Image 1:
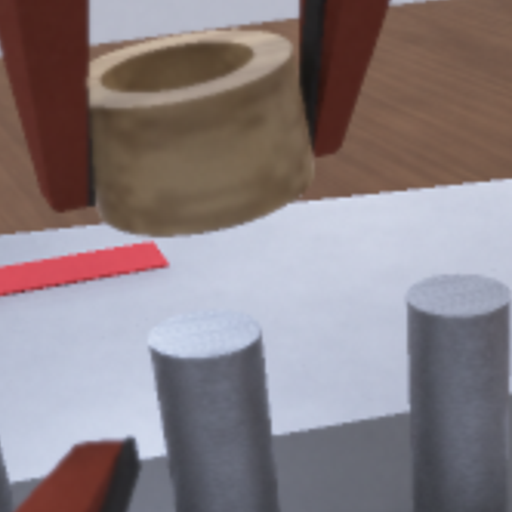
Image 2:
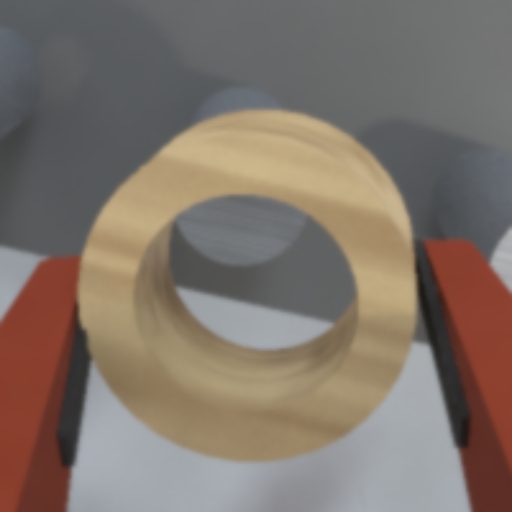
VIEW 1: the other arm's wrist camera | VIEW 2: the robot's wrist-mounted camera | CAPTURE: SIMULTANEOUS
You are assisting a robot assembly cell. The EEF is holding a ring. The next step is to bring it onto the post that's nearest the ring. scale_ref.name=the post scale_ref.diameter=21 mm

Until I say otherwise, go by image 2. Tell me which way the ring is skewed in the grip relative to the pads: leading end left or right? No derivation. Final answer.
right
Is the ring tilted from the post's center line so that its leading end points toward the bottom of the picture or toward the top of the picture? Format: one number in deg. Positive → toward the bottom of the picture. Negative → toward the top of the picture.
0
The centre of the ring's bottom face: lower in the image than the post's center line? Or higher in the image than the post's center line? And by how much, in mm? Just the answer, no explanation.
2 mm lower
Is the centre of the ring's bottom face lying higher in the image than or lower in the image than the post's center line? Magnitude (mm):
2 mm lower
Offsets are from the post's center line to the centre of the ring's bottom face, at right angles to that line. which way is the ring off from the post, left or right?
right
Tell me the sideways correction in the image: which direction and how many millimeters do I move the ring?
Left, 3 mm
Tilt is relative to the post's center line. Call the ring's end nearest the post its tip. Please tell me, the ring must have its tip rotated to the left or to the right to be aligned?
To the left.
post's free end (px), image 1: [205, 332]
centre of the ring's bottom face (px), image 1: [207, 189]
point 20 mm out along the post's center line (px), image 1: [191, 231]
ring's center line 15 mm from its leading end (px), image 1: [187, 105]
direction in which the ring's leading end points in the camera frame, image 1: [0.12, 0.81, 0.58]
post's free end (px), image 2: [240, 198]
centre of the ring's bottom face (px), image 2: [265, 256]
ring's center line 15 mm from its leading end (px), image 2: [252, 288]
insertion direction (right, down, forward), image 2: [-0.03, -0.27, 0.96]
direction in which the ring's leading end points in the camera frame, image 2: [0.09, -0.28, 0.96]
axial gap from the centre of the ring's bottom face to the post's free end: 27 mm
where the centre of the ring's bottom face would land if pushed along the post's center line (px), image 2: [262, 210]
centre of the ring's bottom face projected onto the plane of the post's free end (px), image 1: [225, 331]
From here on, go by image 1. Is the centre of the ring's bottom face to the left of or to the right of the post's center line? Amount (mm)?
4 mm right
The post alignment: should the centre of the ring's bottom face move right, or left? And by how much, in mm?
4 mm left
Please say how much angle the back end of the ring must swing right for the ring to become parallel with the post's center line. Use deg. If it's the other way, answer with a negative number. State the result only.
7
